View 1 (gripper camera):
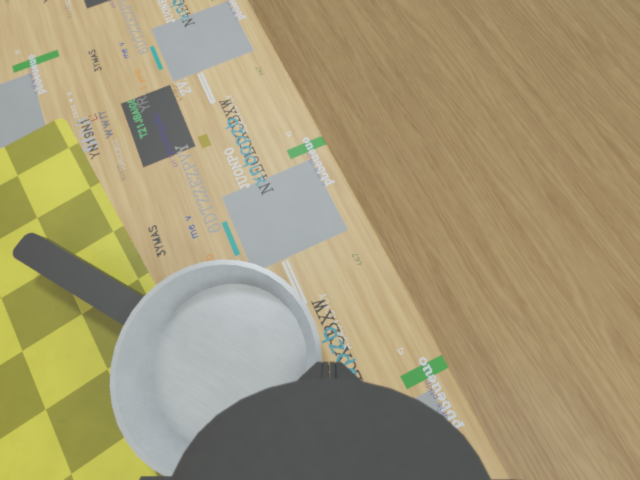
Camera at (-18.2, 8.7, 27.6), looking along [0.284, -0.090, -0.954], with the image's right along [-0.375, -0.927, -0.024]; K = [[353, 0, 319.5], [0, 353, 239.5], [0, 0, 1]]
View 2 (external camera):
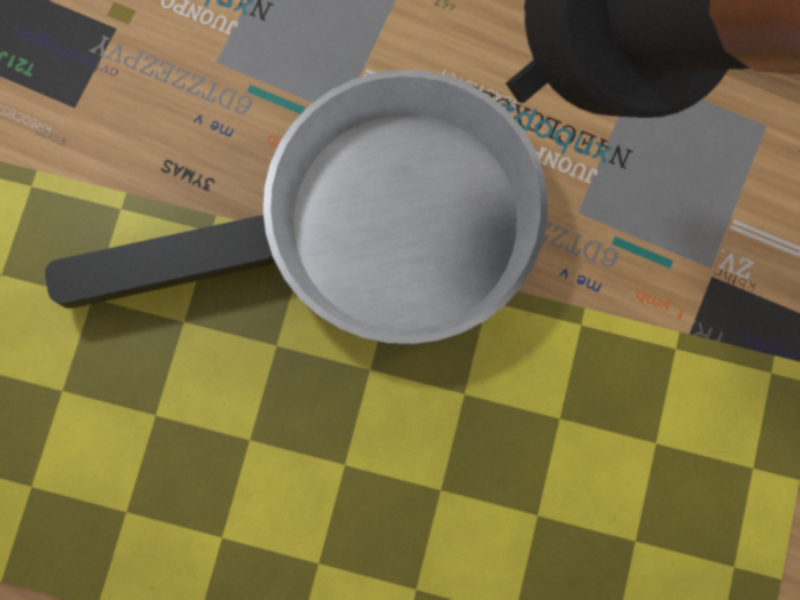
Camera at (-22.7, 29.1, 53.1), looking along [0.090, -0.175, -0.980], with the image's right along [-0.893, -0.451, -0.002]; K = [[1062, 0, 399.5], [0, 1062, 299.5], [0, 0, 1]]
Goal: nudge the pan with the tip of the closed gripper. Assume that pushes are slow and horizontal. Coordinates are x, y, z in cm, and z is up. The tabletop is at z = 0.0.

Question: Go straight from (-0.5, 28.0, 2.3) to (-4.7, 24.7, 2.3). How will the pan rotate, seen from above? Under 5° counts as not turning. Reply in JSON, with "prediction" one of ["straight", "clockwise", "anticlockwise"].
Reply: {"prediction": "straight"}
